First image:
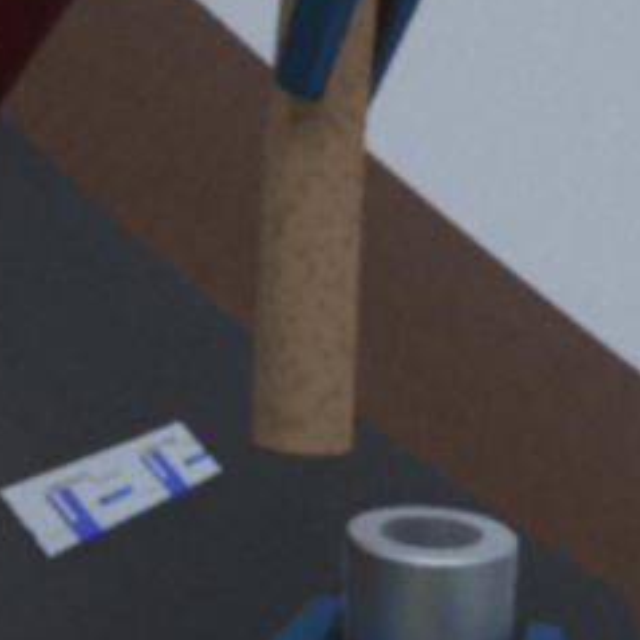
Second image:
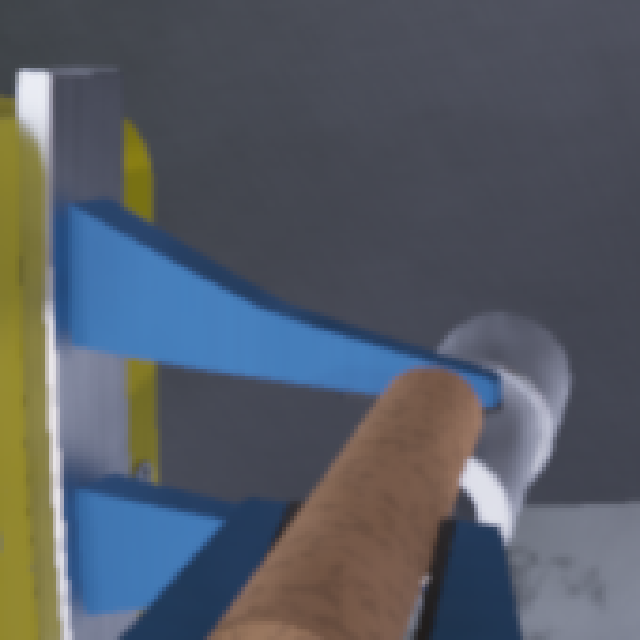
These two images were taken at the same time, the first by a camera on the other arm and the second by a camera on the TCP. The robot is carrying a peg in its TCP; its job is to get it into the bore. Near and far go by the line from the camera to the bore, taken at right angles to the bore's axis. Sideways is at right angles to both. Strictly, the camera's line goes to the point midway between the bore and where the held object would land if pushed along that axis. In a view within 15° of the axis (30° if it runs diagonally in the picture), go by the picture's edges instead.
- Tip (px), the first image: (301, 448)
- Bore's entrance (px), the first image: (431, 532)
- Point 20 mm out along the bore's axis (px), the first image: (440, 365)
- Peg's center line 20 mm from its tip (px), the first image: (307, 282)
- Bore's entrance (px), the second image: (430, 516)
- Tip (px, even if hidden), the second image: (431, 413)
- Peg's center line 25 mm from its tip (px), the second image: (399, 474)
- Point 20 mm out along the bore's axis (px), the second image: (399, 577)
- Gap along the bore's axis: 8 mm
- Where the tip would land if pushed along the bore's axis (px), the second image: (442, 395)
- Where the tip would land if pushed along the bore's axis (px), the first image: (299, 509)
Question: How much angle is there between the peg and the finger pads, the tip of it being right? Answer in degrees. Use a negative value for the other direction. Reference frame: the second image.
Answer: 0
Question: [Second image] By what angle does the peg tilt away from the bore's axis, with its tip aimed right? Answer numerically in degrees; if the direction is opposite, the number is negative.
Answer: -2
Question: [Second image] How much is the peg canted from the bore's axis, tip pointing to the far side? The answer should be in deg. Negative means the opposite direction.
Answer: 3
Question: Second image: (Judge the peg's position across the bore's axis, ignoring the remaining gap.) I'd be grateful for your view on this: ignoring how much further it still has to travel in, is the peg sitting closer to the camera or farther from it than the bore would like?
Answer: closer
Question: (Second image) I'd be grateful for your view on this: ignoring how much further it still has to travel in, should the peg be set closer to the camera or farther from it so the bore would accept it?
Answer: farther
